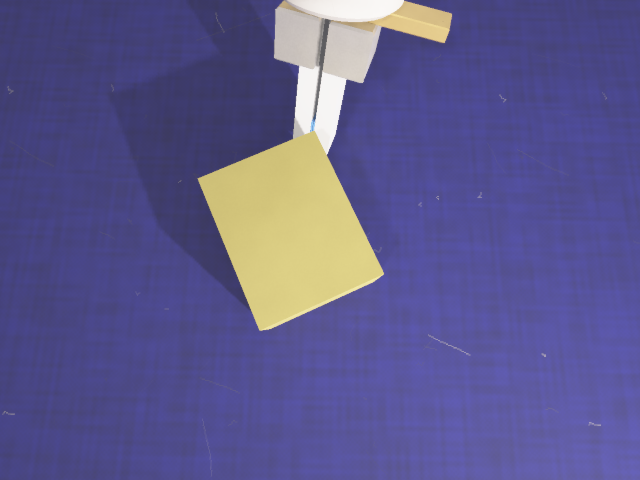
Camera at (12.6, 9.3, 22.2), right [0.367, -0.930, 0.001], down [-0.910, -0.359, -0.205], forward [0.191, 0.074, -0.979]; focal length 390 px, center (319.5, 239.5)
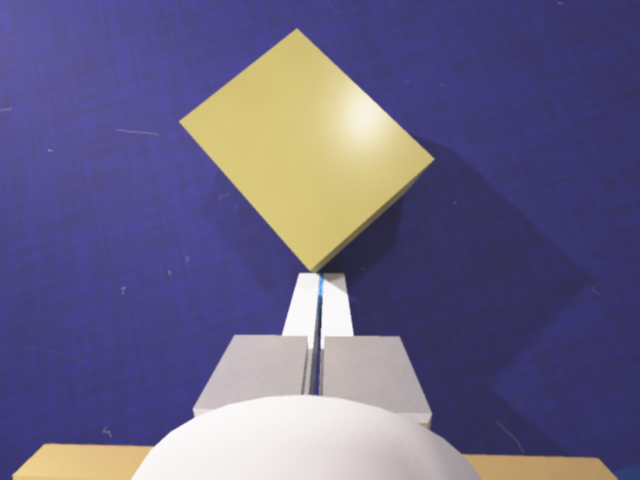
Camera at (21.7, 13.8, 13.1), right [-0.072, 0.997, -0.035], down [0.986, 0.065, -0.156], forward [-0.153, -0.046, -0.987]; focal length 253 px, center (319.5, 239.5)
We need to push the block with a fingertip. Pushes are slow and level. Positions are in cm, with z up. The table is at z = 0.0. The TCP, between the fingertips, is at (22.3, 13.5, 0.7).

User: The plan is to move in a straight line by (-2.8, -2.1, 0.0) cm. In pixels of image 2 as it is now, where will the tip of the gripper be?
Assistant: (283, 232)

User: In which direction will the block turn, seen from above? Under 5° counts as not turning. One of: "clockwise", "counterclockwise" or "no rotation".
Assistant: clockwise

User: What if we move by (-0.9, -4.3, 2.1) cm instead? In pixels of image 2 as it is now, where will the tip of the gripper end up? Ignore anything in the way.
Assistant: (216, 264)

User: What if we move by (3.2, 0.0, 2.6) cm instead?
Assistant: (313, 385)
